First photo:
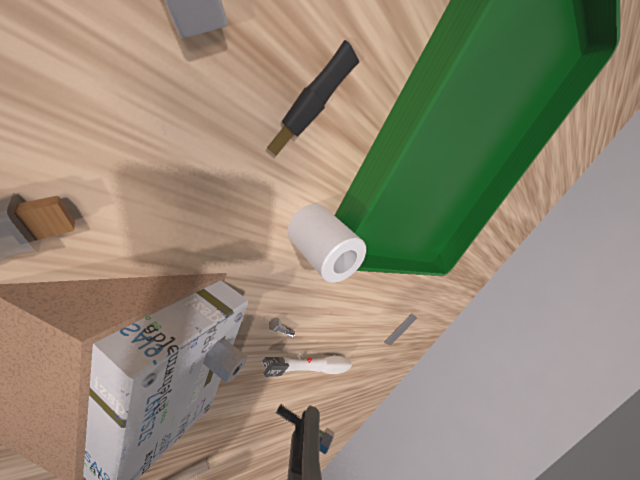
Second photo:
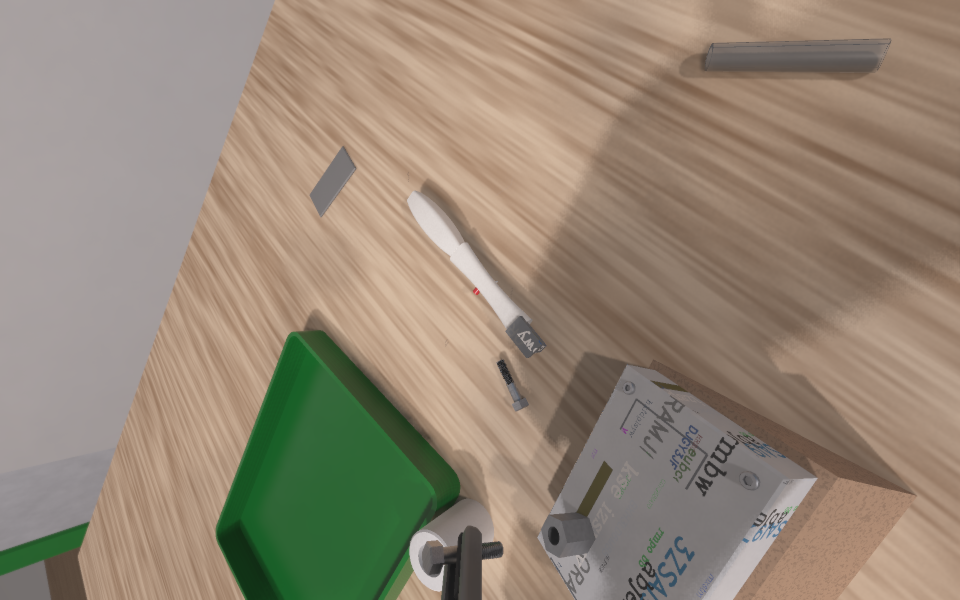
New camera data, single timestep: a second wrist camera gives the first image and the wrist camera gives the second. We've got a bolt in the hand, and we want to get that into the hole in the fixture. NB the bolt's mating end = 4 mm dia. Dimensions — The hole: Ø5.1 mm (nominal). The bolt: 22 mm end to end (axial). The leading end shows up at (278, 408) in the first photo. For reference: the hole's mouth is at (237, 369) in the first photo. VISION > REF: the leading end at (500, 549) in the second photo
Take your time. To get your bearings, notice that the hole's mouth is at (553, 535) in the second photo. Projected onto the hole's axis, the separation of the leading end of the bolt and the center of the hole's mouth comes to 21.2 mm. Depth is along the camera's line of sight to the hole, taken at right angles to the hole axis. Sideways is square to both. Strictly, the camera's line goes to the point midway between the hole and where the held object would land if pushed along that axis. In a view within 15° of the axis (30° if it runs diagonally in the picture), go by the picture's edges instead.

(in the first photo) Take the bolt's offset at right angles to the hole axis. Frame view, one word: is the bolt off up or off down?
down
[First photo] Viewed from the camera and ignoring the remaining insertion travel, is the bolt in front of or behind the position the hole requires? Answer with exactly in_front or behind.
in_front
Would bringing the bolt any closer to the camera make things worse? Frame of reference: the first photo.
Yes
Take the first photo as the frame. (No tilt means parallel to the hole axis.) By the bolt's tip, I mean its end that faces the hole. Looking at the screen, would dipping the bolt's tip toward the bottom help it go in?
No
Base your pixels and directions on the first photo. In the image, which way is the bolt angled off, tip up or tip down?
Tip down
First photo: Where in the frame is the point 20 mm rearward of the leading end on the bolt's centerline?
(326, 441)
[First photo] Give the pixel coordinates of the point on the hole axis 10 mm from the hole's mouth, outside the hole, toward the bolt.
(257, 385)
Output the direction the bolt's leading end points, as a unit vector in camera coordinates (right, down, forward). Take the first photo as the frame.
[-0.87, -0.43, 0.23]
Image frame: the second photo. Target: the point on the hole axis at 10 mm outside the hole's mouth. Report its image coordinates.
(528, 539)
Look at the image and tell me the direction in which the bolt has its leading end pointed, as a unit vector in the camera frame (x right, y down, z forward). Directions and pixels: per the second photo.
[0.87, 0.19, 0.45]
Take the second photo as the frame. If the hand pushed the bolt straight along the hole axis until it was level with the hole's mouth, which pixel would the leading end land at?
(556, 541)
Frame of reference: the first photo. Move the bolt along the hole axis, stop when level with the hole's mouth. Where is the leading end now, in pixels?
(234, 372)
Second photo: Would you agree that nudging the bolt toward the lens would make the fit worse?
Yes
